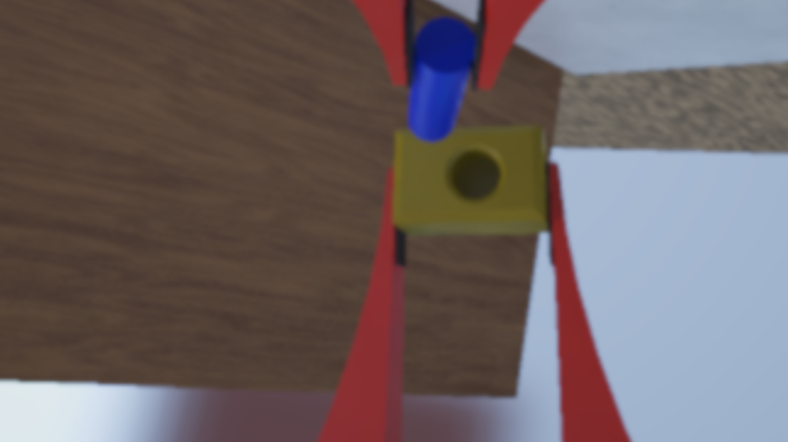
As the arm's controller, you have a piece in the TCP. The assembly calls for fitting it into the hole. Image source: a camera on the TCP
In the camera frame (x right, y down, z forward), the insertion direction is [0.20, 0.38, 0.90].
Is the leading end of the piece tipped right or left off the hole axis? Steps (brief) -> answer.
Leading end at (431, 118)
30 mm back along its center line: (441, 65)
If it were straight, that would be at (396, 65)
The difference has a component of 44.1 px right
At about 5.84 px/mm, that's 44.1 / 5.84 = 7.6 mm
Its back end leans asin(7.6 / 30) = 15° that way, so its leading end points left
Final answer: Left
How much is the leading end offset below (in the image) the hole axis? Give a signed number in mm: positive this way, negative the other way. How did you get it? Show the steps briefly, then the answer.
Leading end at (431, 118), hole at (474, 173)
Gap along the axis ≈ 13.1 mm
Pushed straight in, it lands at (443, 136)
Its miss has a component of 38.1 px up in the image
Scale that way ≈ 4.45 px/mm
Offset = 38.1 / 4.45 = 8.6 mm
Final answer: -8.6
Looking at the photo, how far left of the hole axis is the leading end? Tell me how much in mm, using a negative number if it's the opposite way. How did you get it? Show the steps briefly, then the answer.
Leading end at (431, 118), hole at (474, 173)
Gap along the axis ≈ 13.1 mm
Pushed straight in, it lands at (443, 136)
Its miss has a component of 31.0 px left
Scale that way ≈ 4.53 px/mm
Offset = 31.0 / 4.53 = 6.8 mm
Final answer: 6.8
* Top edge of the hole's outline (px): (474, 148)
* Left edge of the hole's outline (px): (449, 174)
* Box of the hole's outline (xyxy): [449, 148, 500, 198]
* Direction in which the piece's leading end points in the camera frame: [-0.05, 0.38, 0.92]
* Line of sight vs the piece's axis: 18°
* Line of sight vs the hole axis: 16°
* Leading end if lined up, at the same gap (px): (465, 157)
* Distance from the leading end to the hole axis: 11.0 mm
